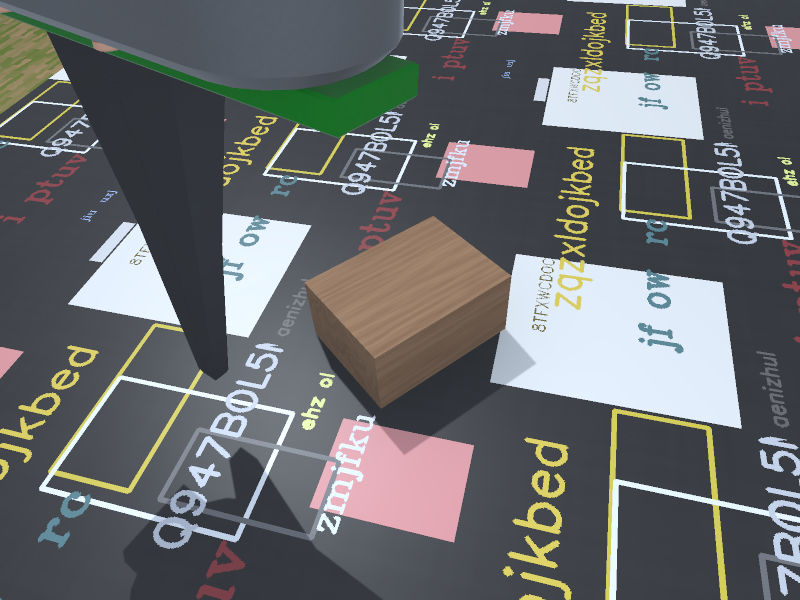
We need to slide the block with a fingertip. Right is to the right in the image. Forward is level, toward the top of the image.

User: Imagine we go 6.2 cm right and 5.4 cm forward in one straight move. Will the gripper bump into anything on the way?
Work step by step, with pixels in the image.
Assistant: Path of the gripper's tip: (214, 372) to (411, 249)
Height above the table: 2.4 cm to 2.4 cm
After 3.7 cm, a finger hits the block at (325, 304).
Answer: Yes.
